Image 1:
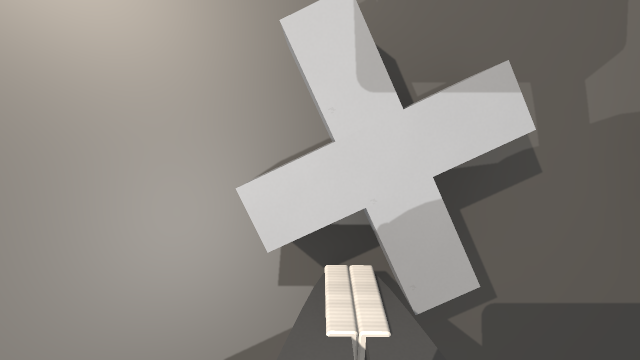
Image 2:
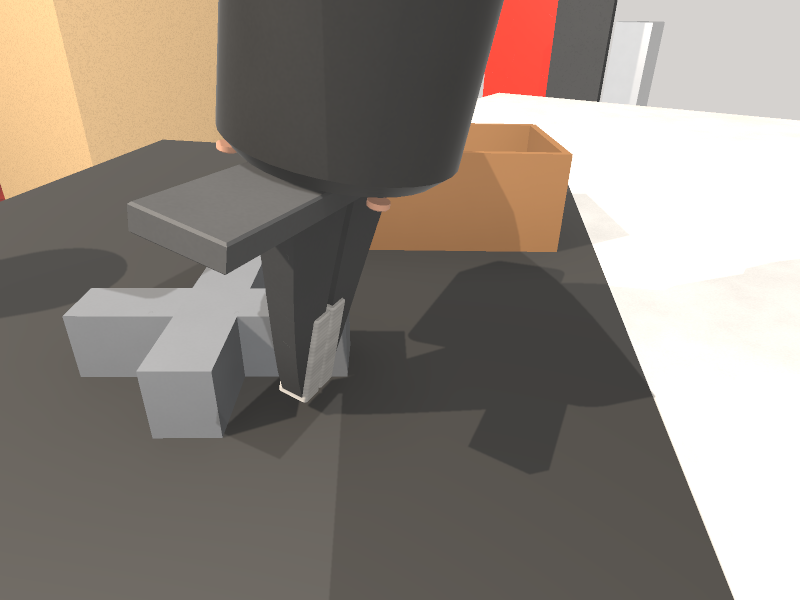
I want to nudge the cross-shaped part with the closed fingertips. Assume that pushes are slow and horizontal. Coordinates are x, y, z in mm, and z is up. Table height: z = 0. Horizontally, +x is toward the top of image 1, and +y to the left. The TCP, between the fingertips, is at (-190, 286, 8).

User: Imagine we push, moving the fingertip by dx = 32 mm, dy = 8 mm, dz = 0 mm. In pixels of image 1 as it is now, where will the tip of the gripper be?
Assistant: (325, 180)

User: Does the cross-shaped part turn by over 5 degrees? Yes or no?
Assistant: Yes
